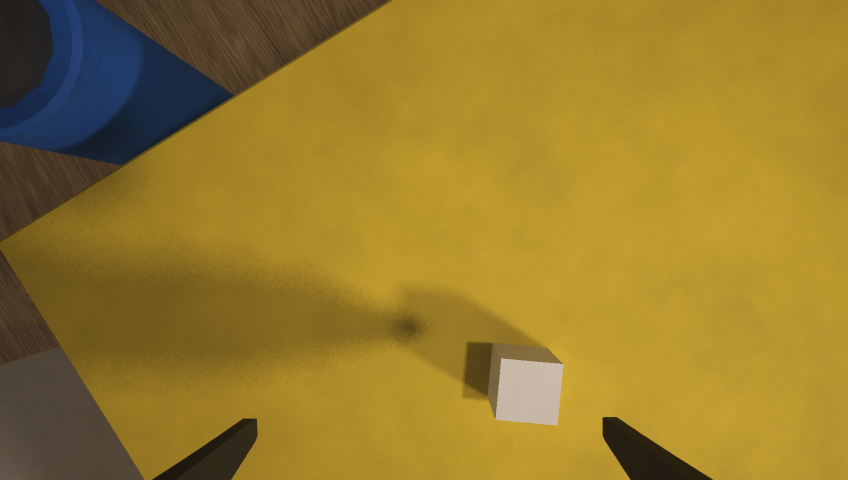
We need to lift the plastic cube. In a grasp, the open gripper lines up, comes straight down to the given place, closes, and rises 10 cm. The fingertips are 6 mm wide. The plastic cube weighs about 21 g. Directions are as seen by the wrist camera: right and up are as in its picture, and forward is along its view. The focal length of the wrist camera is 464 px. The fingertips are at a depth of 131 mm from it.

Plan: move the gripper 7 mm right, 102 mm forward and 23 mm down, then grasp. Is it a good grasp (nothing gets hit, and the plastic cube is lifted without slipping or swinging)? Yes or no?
No
